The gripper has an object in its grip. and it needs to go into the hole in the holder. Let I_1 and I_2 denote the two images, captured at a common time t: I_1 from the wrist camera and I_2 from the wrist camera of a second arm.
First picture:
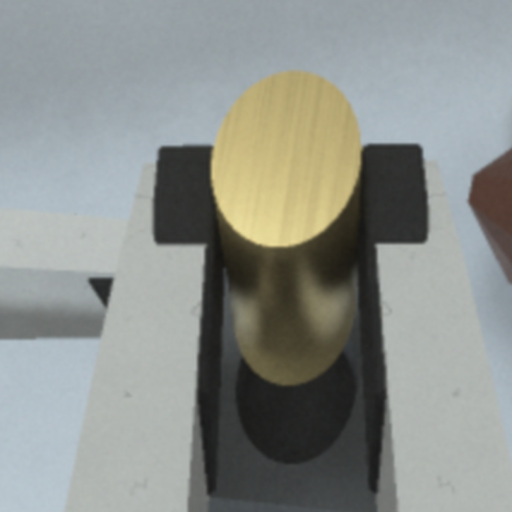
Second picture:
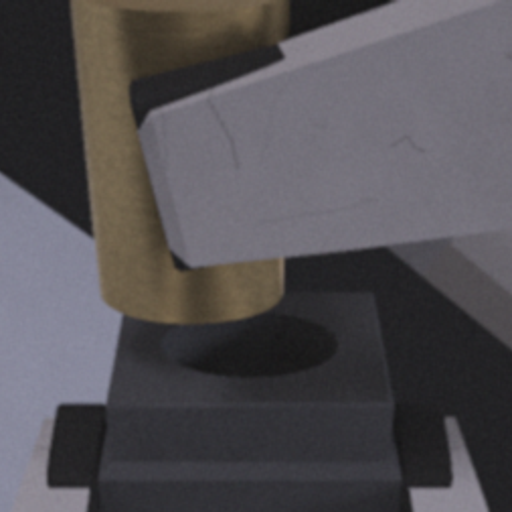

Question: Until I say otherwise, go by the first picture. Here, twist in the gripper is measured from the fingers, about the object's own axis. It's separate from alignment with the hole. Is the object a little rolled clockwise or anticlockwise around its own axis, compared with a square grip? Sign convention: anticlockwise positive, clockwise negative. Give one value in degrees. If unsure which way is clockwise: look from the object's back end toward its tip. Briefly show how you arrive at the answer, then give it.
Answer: Across its tip, its midline runs from (235, 298) to (354, 311)
Square in the fingers, that would run from (234, 305) to (355, 303)
So it's rolled about 8° clockwise
Answer: -8
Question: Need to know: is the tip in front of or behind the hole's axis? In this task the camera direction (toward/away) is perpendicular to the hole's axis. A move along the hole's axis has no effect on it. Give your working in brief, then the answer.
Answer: The first picture: tip at (294, 304), hole at (296, 381)
The second picture: tip at (191, 291), hole at (249, 343)
Let g be the gap along the axis, d the offset away from the first picture's camera, and s the offset to the right in the first picture
s ≈ 0.3 mm
In the first picture it looks 9.1 mm out along the axis: 0.4 g + 0.91 d = 9.1
In the second picture it looks 5.9 mm out along the axis: 0.85 g - 0.09 d + 0.52 s = 5.9
Solving: g = 7.5 mm, d = 6.7 mm
Answer: Behind
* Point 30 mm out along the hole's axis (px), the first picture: (289, 262)
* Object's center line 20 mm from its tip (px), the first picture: (290, 218)
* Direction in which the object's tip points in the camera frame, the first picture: [0.04, 0.53, 0.85]
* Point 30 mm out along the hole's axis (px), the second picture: (249, 89)
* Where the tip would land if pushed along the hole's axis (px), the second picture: (193, 346)
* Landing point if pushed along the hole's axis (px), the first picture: (296, 331)
